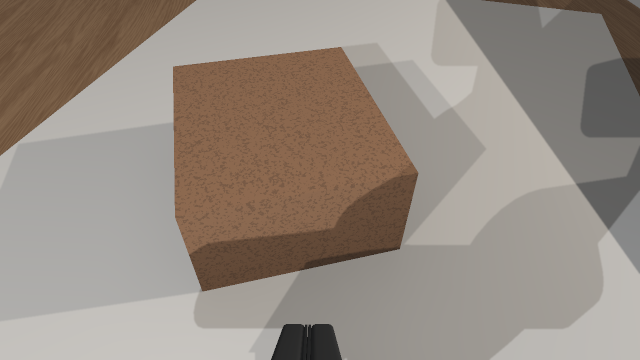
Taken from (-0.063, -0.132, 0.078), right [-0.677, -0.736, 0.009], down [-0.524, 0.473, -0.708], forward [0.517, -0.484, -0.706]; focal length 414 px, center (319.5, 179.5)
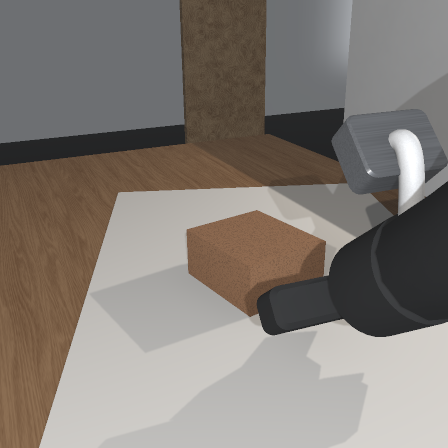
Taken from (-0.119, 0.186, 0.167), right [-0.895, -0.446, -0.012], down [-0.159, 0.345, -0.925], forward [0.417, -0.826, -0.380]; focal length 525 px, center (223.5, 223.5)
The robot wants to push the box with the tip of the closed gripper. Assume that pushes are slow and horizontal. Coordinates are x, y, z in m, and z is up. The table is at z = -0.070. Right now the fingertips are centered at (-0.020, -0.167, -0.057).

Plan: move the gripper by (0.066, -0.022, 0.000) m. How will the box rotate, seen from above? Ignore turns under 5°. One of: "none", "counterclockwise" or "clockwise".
clockwise

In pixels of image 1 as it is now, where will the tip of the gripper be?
(244, 206)
